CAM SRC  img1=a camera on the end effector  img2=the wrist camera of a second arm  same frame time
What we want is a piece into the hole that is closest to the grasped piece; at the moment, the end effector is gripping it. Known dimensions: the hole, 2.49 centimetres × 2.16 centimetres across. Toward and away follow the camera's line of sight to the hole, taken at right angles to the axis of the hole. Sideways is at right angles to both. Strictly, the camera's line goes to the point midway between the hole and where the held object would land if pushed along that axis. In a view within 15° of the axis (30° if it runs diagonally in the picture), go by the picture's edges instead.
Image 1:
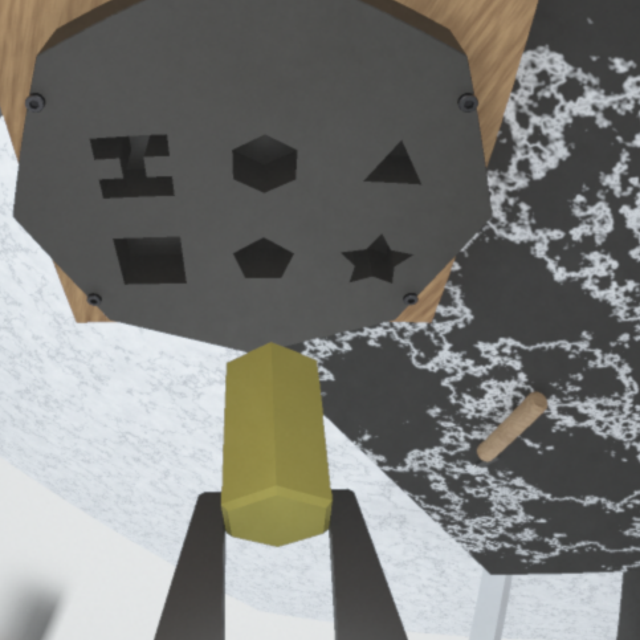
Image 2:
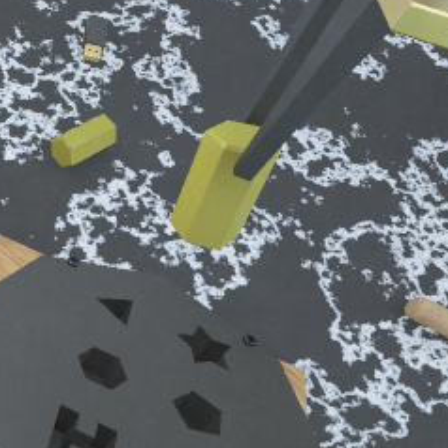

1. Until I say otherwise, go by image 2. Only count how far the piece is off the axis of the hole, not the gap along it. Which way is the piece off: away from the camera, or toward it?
away

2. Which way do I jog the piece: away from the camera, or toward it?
toward

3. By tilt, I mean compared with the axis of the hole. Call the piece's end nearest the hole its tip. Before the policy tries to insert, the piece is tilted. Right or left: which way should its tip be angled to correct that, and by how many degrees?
Left, 10.2 degrees

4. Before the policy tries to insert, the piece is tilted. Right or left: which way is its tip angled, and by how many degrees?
Right, 10.2 degrees

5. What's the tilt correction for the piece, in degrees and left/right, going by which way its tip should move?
10.2° left
